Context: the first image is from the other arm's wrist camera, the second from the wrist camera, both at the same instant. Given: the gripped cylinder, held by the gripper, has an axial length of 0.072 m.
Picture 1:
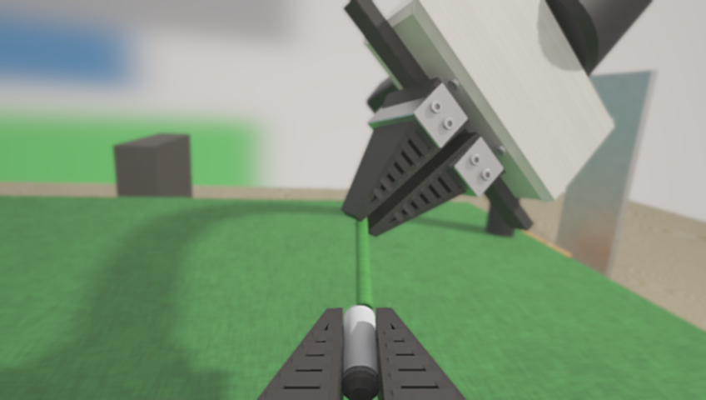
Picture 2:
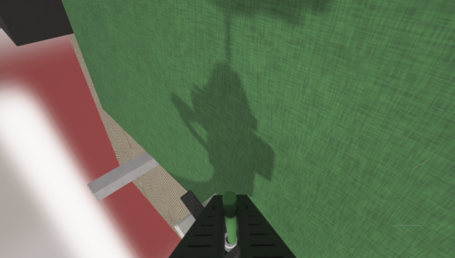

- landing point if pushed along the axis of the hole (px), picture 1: [365, 318]
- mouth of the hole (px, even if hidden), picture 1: [359, 317]
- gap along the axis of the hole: 4 mm
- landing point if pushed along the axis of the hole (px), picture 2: [232, 240]
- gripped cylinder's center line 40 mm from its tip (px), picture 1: [361, 234]
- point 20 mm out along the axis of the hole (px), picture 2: [229, 231]
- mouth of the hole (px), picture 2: [230, 239]
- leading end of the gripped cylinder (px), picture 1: [364, 309]
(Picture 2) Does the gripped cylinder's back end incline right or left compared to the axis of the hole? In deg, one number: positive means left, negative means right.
0.6
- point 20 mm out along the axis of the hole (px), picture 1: [358, 273]
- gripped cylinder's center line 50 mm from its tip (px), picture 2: [230, 215]
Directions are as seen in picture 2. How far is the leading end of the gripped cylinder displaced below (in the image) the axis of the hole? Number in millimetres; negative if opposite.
1
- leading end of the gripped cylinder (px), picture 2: [232, 239]
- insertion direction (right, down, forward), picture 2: [0.02, 0.57, 0.82]
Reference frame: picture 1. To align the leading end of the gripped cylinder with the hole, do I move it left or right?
left
